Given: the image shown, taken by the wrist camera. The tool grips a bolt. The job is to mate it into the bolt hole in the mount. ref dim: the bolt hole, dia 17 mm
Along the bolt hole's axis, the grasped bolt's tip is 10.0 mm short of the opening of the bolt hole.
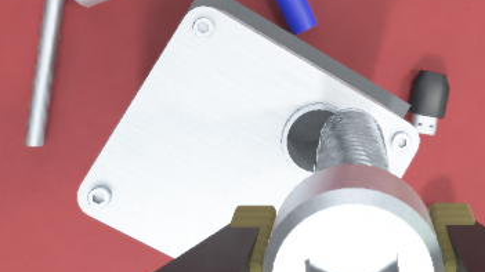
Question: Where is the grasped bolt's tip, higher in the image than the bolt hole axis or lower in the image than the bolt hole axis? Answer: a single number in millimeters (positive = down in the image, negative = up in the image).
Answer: -2.7
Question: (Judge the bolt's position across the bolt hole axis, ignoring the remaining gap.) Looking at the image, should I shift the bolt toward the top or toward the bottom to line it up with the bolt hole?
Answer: Shift it toward the bottom of the image.
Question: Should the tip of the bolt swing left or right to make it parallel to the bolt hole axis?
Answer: Left
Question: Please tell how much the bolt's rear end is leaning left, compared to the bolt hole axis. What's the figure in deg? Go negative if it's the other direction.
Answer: 9
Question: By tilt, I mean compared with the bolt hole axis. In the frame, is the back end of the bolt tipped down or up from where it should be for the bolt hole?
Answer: down
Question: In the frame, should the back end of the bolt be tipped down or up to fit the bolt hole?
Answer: up
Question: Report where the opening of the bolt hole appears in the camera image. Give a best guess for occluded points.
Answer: [318, 141]
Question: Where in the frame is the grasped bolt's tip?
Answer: [351, 138]
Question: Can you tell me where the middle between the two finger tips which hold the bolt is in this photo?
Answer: [352, 233]
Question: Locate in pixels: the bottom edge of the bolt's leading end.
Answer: [351, 166]
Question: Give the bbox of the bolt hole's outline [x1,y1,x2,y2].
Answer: [286, 109, 349, 172]
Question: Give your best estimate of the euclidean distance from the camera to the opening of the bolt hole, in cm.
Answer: 14.7 cm
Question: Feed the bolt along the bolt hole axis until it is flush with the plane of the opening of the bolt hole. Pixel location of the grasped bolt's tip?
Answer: [345, 130]
